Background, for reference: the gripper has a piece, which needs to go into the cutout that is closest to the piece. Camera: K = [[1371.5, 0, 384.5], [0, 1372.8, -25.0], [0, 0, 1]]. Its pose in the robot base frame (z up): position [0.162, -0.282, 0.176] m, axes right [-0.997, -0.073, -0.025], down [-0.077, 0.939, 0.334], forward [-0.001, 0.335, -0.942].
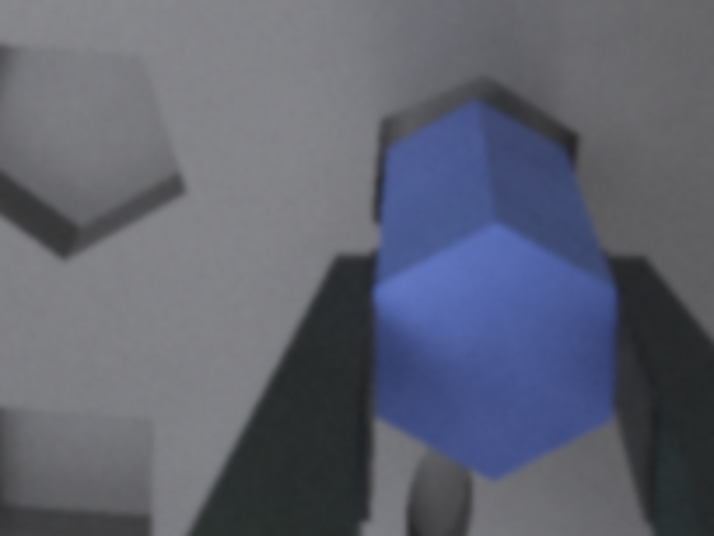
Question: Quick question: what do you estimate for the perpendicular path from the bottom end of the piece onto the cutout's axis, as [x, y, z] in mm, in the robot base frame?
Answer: [-0.2, 0.9, 0.0]
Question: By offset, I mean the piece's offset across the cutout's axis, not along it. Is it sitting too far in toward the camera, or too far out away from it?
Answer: Too far in toward the camera
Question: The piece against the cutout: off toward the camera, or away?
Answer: toward the camera
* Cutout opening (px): [474, 178]
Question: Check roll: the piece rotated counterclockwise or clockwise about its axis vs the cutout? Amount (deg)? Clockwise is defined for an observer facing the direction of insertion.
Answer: Counterclockwise, 5°
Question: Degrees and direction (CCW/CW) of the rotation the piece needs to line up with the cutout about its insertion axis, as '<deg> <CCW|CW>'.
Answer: 5 CW
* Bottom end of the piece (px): [475, 198]
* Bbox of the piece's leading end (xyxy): [386, 105, 565, 289]
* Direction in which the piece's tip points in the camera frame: [0.03, -0.16, 0.99]
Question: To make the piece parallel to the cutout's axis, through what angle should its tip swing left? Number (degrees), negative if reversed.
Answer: -1
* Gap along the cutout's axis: 7.2 mm
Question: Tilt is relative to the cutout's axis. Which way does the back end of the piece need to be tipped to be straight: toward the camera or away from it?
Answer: The back end needs to be tipped away from the camera.
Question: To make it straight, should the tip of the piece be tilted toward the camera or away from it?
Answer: The tip should be tilted 10° toward the camera.
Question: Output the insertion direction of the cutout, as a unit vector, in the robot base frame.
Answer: [0.00, 0.00, -1.00]
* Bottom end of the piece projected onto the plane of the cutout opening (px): [473, 172]
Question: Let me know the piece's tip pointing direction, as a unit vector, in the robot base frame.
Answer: [-0.01, 0.18, -0.98]
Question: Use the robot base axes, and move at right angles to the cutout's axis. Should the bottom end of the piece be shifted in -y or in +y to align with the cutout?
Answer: +y
